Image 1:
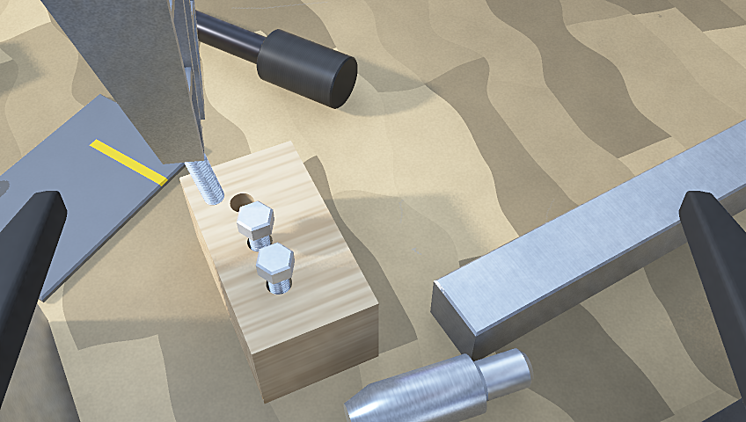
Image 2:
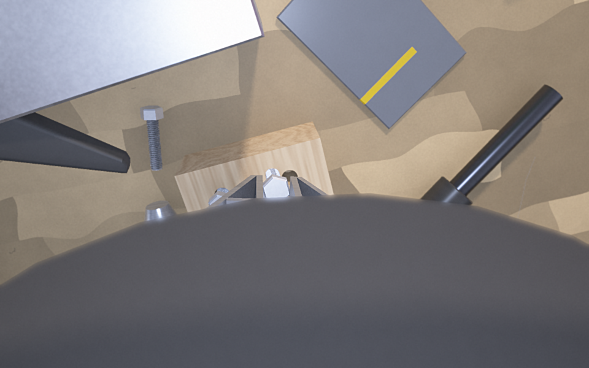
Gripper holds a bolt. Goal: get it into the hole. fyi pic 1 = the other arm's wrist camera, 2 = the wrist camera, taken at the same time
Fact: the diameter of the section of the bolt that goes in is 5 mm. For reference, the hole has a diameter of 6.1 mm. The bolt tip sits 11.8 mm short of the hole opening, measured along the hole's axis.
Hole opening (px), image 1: (242, 202)
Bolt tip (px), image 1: (214, 197)
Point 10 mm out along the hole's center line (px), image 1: (236, 177)
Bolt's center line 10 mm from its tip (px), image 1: (200, 170)
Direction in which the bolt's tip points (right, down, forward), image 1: [0.16, 0.60, 0.79]
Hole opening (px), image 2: (289, 177)
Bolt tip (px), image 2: (272, 174)
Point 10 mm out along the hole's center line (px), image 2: (291, 187)
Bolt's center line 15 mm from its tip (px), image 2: (274, 183)
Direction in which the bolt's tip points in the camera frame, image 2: [-0.09, -0.20, 0.97]
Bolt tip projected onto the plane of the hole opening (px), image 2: (271, 164)
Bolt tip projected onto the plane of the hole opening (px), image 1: (222, 227)

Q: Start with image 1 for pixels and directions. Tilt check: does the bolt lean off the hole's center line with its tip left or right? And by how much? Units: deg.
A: 8.7° right

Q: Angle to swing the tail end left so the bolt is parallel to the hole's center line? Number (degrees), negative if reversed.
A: -8.7

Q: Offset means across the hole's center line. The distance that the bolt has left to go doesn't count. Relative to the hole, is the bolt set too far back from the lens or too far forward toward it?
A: Too far forward toward the lens, 6.3 mm.

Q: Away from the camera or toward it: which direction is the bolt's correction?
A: Away from the camera.

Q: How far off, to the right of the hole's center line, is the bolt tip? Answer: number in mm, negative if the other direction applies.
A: -6.1

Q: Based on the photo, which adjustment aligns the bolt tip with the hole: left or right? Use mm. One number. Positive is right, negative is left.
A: 6.1

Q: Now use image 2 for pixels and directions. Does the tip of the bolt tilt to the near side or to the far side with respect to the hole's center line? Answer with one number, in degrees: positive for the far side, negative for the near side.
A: 8.7

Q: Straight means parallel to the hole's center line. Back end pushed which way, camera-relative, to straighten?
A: Away from the camera.
